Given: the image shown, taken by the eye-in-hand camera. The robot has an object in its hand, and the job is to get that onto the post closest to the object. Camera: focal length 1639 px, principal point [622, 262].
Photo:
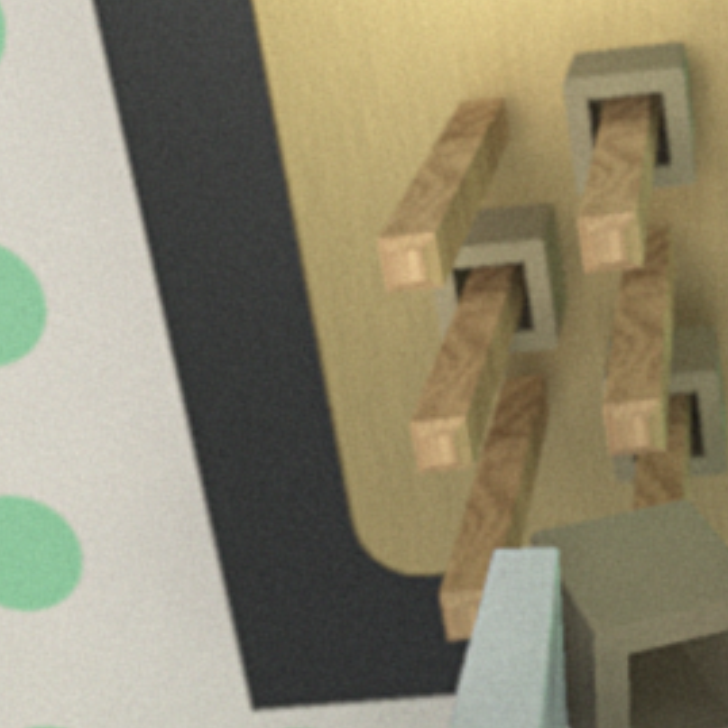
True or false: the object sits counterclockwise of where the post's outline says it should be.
False.
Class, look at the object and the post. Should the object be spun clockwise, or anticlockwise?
anticlockwise
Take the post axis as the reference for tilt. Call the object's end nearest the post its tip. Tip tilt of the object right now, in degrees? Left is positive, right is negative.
+23°
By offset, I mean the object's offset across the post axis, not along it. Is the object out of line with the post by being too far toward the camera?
No
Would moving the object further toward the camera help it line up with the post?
Yes
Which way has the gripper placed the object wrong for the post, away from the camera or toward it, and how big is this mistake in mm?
Away from the camera, 4.9 mm.
